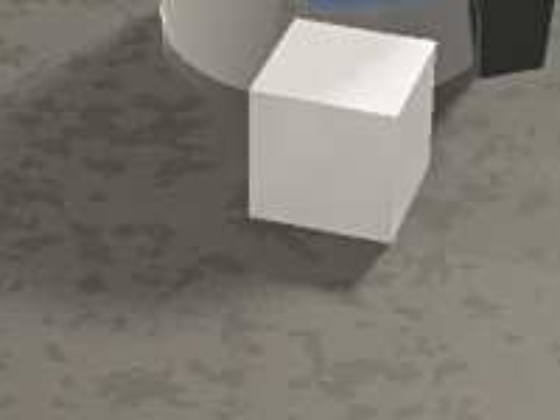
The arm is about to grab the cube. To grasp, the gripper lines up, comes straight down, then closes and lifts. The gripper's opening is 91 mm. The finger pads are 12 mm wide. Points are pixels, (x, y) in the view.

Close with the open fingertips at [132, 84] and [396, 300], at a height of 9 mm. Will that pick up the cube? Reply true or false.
false
